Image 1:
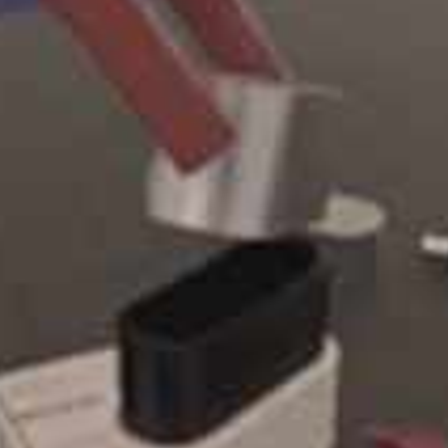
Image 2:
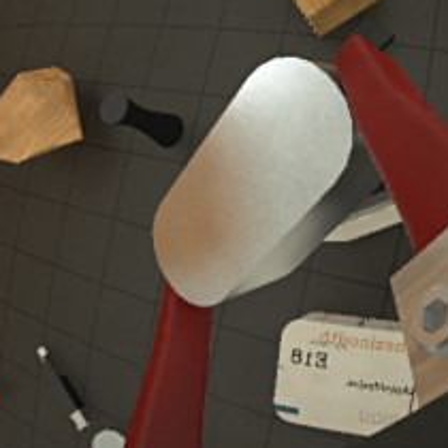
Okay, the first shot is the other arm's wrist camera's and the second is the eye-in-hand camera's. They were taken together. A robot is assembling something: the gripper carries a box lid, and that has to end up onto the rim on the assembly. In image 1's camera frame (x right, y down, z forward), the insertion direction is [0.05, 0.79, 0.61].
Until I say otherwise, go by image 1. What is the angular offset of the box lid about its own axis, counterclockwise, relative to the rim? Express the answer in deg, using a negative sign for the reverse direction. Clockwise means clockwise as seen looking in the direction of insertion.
20
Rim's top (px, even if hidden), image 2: (338, 165)
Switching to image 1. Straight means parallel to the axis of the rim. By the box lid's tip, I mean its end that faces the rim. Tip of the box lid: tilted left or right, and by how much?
Left by 9°
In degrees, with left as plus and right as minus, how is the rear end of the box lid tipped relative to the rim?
-9°
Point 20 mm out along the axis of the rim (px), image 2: (322, 151)
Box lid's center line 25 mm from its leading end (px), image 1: (262, 89)
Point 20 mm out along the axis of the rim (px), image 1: (228, 194)
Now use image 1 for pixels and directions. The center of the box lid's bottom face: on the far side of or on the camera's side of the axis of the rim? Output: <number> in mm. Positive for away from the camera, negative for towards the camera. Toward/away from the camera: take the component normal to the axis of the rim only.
8.1
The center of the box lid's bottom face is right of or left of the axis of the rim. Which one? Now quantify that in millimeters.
Right, 2.1 mm
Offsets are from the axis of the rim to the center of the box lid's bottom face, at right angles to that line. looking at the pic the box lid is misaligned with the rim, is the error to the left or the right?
to the right
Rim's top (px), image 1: (227, 286)
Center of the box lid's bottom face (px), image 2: (305, 182)
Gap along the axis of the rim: 11.3 mm
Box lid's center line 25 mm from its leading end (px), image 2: (238, 194)
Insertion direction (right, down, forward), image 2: [0.34, 0.13, 0.93]
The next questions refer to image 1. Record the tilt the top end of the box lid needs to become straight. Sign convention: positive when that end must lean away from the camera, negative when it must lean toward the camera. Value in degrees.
-20°
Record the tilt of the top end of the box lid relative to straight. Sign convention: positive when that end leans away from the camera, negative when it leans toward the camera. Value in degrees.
20°
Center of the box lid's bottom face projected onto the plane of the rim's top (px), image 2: (316, 187)
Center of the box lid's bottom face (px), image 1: (239, 216)
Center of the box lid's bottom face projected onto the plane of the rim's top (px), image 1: (237, 266)
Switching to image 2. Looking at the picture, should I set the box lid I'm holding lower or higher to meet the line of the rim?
higher
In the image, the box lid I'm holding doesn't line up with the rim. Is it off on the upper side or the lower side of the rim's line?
lower
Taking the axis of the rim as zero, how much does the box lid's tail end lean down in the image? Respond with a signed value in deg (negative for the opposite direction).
11
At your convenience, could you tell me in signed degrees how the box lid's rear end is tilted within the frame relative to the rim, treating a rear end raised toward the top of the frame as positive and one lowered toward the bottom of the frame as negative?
-11°
